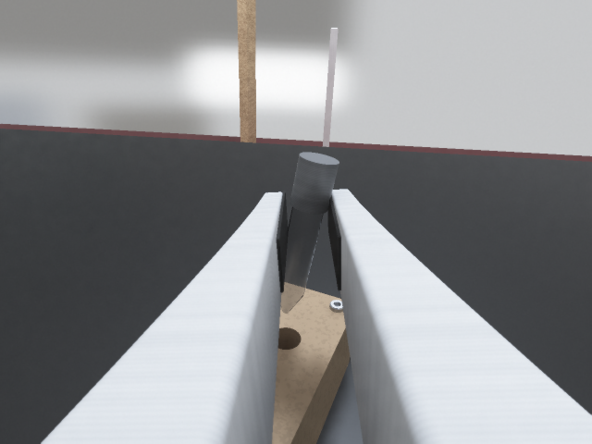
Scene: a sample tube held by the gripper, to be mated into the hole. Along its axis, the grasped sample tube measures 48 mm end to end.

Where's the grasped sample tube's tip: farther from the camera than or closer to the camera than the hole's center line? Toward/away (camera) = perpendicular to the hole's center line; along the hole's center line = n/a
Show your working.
Leading end at (285, 311), hole at (285, 338)
Gap along the axis ≈ 6.6 mm
Pushed straight in, it lands at (285, 328)
Its miss has a component of 10.1 px farther from the camera
Scale that way ≈ 2.31 px/mm
Offset = 10.1 / 2.31 = 4.4 mm
Final answer: farther
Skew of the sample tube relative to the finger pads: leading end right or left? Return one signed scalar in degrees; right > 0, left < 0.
-14
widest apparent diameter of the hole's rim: 31 px
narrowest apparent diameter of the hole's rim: 22 px
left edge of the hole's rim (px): (270, 337)
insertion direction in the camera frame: [-0.04, 0.92, 0.40]
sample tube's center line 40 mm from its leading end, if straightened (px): (289, 186)
